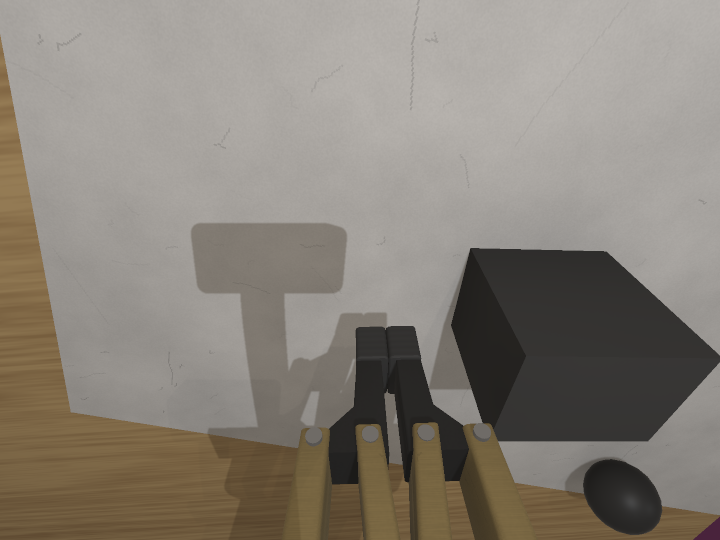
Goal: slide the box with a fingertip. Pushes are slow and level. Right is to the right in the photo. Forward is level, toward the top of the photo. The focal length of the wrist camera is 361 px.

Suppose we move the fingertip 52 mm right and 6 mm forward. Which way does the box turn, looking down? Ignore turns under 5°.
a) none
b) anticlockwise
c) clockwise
c

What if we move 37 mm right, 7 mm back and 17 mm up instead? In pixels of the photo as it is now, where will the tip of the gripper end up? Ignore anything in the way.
[490, 391]

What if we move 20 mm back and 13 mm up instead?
[385, 407]

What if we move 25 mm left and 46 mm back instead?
[325, 417]

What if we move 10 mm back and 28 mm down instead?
[379, 314]

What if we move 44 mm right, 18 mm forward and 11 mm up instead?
[521, 328]

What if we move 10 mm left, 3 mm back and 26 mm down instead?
[356, 306]

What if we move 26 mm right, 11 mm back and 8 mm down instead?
[444, 348]
